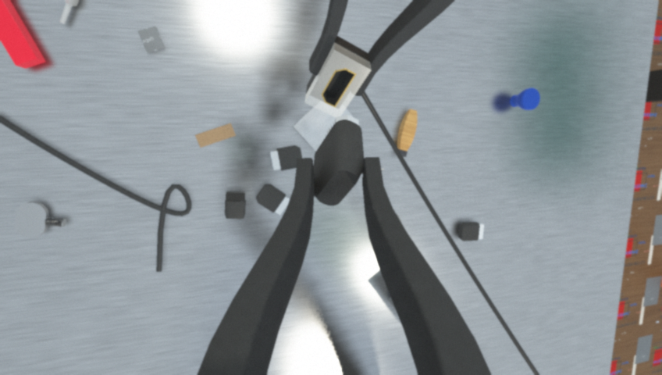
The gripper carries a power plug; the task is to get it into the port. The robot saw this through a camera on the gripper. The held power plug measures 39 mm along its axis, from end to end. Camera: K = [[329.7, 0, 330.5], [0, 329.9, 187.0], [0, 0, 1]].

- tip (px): (337, 133)
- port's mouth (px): (336, 87)
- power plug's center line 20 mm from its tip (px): (337, 159)
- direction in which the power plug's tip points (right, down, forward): [0.02, -0.72, 0.70]
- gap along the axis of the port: 45.7 mm
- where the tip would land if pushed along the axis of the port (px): (336, 87)
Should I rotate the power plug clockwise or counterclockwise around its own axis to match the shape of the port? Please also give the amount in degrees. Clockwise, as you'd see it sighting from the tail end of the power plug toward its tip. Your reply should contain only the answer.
0.0 degrees
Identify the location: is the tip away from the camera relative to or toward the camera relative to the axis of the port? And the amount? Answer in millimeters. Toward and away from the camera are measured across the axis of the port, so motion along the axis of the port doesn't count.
0.1 mm toward
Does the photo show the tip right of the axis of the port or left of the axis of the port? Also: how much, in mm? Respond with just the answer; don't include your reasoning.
0.0 mm
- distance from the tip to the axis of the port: 0.1 mm
